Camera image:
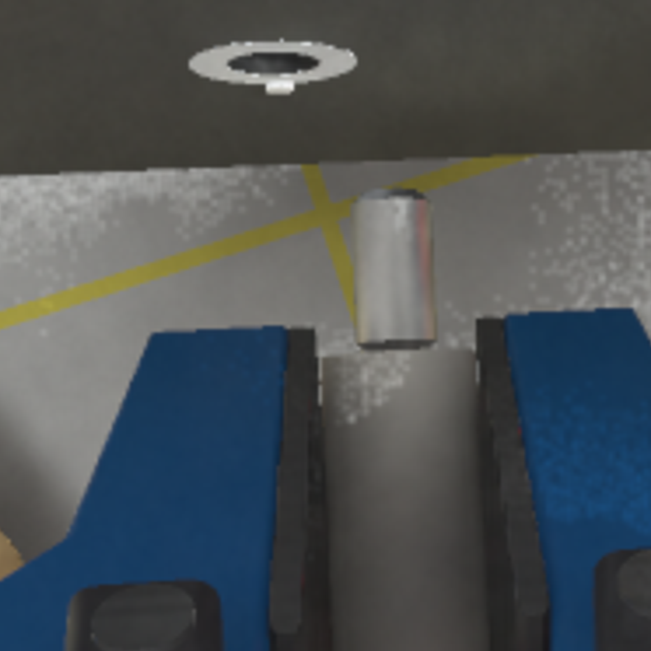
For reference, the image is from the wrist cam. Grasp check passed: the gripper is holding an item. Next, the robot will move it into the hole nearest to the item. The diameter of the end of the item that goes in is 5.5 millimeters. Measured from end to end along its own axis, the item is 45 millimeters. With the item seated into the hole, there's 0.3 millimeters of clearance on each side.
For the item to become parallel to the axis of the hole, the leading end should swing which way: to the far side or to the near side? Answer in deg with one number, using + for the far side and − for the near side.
1

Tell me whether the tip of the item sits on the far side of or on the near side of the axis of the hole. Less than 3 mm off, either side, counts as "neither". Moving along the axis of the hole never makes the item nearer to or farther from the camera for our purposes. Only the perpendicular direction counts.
neither

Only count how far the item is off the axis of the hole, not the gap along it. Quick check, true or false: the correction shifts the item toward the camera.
True

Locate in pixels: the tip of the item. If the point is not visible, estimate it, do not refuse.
(390,192)

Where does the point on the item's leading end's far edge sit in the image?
(389,197)

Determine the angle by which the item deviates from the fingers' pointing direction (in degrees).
56°

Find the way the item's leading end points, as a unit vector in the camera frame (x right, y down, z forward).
[-0.06, -0.99, 0.11]

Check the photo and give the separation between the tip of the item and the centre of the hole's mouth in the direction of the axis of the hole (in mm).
8.7 mm

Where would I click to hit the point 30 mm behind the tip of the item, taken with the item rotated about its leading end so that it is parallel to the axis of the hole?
(412,643)
